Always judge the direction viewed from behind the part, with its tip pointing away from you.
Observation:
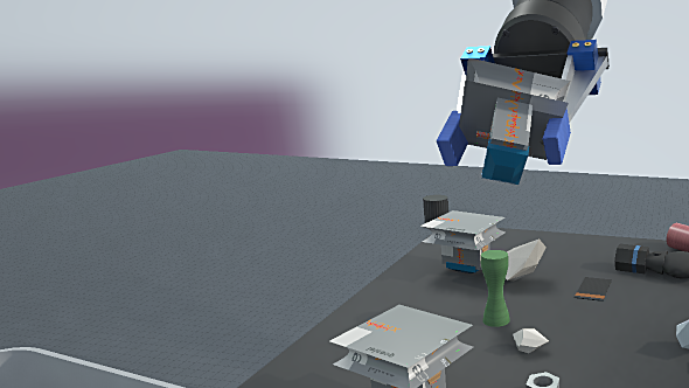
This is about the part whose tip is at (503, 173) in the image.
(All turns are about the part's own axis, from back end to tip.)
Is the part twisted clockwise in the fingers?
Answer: no
